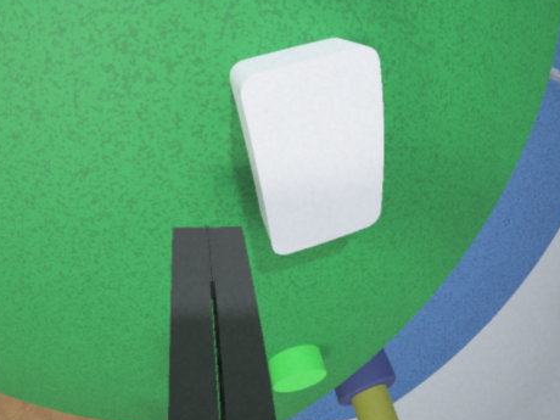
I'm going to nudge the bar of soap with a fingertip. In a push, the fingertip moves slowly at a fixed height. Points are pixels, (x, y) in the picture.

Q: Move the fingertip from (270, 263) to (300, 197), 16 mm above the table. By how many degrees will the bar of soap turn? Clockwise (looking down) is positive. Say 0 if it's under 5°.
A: 0
